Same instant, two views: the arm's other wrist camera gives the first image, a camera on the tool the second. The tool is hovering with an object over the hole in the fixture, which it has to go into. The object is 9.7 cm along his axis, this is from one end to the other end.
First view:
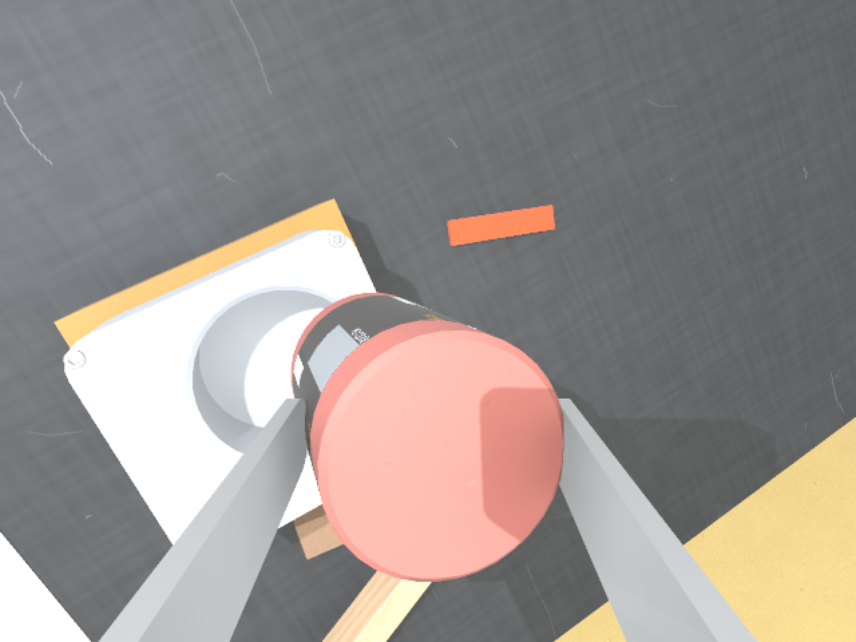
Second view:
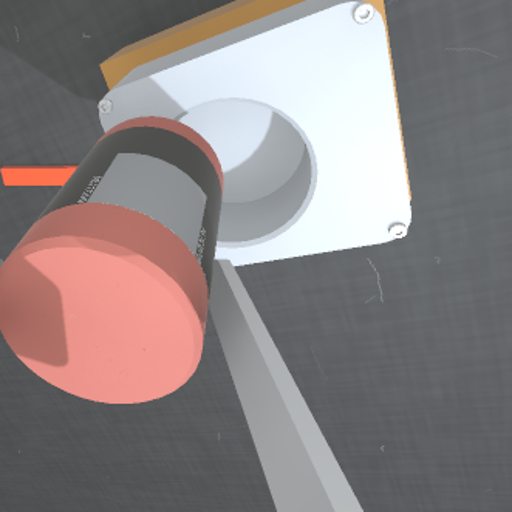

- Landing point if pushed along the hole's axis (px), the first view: x=367, y=366
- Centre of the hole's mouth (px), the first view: x=286, y=378
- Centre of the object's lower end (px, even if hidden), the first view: x=370, y=370
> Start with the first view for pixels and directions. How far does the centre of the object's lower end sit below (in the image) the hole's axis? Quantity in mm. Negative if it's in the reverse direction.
-2.5
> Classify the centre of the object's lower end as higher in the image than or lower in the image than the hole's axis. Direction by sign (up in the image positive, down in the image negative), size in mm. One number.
+2.5
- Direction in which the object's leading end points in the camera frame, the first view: [-0.28, -0.14, 0.95]
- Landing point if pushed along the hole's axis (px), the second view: x=156, y=175
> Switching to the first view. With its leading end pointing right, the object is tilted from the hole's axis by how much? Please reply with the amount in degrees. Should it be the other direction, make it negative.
+1
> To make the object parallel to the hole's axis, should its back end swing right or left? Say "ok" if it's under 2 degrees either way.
ok
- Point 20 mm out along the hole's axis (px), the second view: x=223, y=200
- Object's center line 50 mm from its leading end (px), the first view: x=402, y=405
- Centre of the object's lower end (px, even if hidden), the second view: x=153, y=181
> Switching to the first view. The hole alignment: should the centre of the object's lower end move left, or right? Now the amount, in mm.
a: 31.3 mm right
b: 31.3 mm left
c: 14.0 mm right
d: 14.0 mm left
b
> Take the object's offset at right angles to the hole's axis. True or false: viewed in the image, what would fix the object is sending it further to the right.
False
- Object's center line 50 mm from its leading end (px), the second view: x=128, y=241
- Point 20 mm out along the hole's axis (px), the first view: x=291, y=391
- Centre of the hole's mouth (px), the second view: x=227, y=179
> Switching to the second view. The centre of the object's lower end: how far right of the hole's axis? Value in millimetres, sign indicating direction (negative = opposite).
-30.4
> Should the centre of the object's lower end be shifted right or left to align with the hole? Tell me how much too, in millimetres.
Right, 30.4 mm
